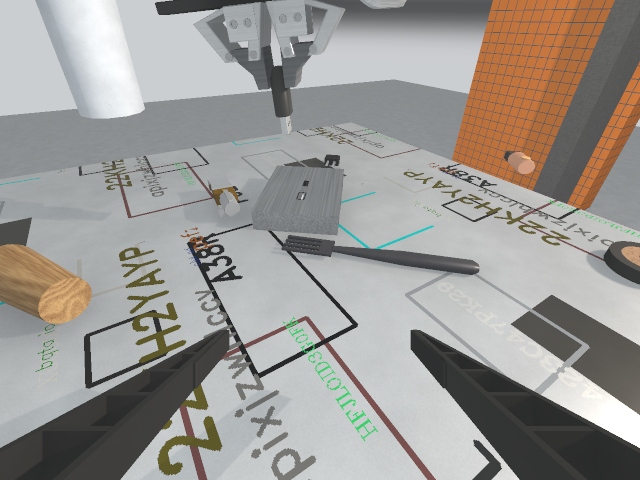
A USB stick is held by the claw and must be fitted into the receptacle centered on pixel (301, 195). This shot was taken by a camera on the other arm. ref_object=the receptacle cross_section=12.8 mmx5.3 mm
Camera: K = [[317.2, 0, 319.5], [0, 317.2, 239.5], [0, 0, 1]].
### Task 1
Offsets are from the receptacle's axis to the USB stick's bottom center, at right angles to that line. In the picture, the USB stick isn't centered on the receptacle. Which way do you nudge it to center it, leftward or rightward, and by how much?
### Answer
Rightward, 10 mm
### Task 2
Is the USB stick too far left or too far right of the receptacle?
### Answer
left
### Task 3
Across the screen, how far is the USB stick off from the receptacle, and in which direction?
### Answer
10 mm to the left
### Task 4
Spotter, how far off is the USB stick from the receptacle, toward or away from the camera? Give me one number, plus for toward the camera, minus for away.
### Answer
+27 mm
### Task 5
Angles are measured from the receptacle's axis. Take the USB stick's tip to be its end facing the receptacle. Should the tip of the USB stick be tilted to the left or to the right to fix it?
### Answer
The tip should be tilted to the left.
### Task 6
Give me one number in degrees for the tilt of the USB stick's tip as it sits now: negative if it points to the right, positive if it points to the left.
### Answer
-5.6°
